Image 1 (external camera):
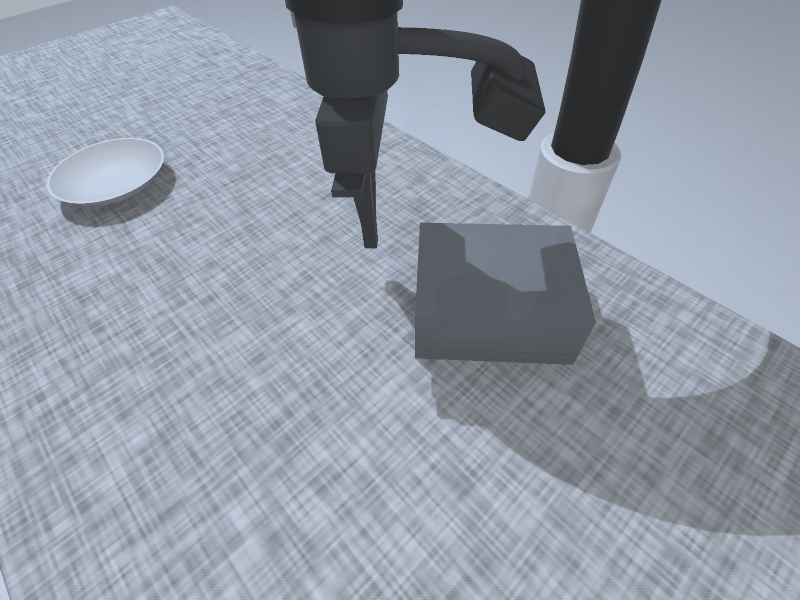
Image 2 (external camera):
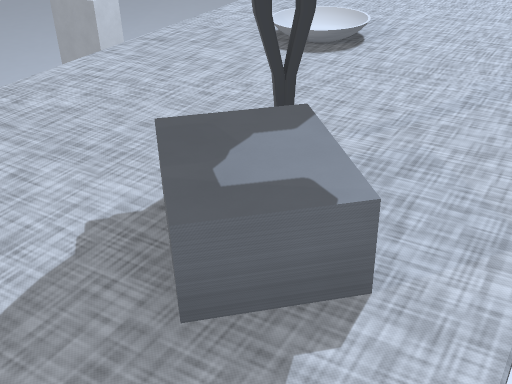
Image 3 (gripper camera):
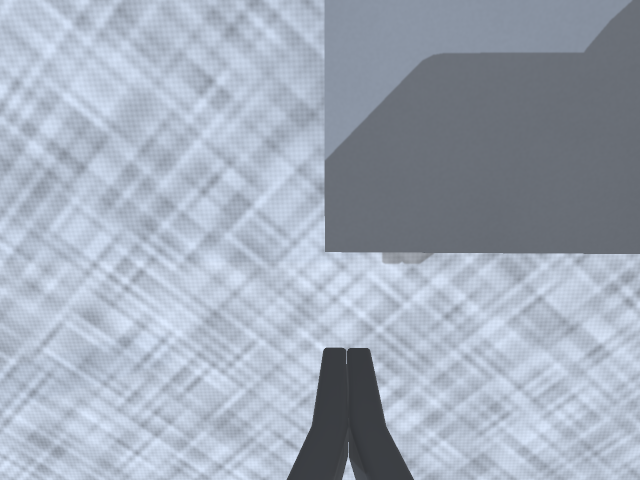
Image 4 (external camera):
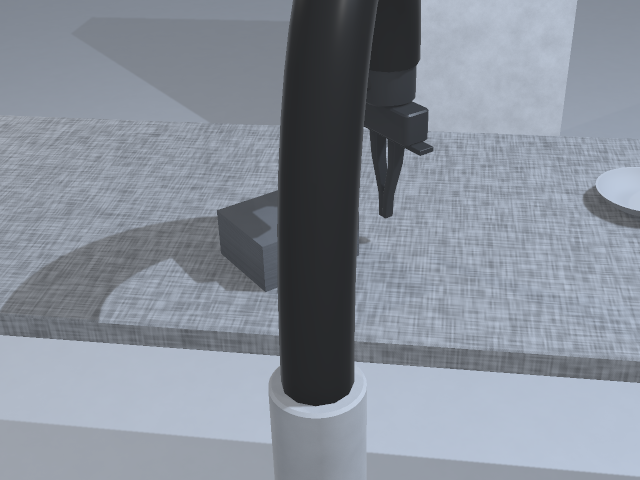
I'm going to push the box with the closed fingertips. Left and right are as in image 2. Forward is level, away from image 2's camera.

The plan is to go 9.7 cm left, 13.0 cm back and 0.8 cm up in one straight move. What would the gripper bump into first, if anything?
The box
